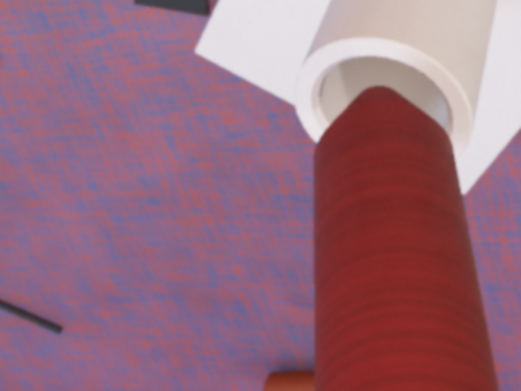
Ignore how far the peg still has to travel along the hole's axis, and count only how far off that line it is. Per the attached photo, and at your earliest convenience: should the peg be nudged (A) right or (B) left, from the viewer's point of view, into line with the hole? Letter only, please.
A
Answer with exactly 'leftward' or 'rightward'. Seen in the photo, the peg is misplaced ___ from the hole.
leftward
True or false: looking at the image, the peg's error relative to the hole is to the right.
False
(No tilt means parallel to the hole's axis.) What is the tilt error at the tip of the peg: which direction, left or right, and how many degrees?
Left, 14.6°
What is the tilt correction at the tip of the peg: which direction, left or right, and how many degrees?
Right, 14.6°
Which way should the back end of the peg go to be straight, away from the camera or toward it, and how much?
Away from the camera, 6.5 degrees.
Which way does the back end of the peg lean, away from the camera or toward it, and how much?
Toward the camera, 6.5 degrees.
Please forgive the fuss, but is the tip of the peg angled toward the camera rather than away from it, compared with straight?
No
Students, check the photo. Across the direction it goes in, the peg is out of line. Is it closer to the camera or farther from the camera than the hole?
Closer
